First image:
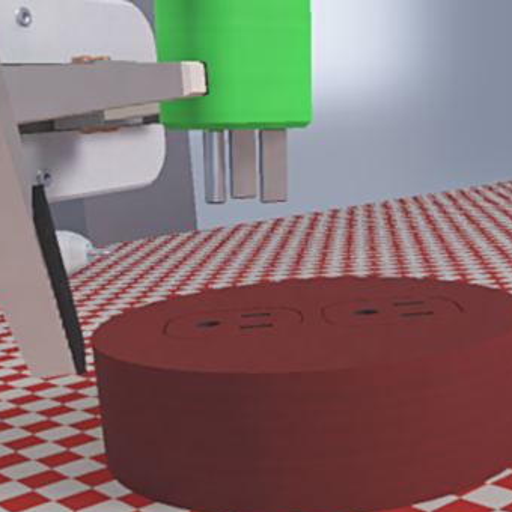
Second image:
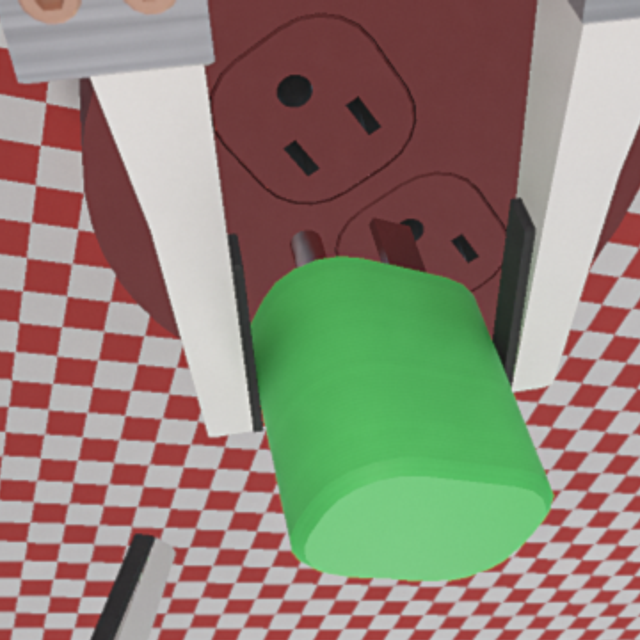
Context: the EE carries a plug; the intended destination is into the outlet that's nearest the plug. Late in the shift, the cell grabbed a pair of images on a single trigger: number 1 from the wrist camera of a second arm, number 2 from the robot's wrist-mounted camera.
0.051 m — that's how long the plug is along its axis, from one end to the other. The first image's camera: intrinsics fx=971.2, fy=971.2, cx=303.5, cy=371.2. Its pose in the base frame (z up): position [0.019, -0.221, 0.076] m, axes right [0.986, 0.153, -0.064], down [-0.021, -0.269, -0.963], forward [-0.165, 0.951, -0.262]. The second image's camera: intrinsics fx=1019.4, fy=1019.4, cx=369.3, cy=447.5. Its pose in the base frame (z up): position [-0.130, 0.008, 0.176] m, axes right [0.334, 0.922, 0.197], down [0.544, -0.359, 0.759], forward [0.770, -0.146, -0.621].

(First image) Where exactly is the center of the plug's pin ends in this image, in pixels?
(238, 201)

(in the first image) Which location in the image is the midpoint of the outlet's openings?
(233, 322)

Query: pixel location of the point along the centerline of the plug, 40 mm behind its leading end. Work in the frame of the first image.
(233, 10)

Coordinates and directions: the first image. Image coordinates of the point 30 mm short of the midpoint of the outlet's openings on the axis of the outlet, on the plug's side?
(222, 191)

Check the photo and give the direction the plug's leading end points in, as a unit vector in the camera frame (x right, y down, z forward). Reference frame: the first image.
[0.01, 0.97, 0.26]

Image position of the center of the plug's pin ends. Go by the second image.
(340, 248)

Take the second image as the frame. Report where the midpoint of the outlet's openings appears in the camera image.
(315, 116)

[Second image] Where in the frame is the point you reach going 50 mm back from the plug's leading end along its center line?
(424, 522)

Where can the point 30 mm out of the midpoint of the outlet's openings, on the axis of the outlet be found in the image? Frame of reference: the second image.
(348, 231)

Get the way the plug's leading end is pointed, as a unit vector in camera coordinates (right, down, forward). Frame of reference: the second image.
[-0.22, -0.78, 0.58]

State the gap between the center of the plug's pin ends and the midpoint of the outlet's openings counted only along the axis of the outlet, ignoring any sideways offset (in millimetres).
27.9 mm

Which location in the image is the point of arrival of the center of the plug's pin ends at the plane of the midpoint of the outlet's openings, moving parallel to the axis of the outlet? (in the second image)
(310, 142)

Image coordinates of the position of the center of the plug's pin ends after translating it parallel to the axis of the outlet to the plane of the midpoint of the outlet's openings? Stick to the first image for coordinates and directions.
(248, 324)

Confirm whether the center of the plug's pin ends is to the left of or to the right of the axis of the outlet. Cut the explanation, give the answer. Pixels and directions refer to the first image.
Right

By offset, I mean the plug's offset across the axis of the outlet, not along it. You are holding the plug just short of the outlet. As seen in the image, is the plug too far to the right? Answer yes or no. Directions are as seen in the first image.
Yes

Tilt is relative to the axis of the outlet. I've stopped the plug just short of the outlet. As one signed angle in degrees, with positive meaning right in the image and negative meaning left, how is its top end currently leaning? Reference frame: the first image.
3°

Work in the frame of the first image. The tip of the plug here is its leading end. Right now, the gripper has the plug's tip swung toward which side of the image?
Left

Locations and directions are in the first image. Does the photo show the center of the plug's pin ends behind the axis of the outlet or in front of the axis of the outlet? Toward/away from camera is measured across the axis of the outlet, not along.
In front

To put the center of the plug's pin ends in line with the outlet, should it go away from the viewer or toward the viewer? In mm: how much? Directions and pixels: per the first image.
Away, 3.5 mm

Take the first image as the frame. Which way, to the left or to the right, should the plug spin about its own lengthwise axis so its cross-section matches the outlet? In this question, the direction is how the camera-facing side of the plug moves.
Left

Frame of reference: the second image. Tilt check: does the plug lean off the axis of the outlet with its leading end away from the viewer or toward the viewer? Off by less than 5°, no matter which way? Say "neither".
neither
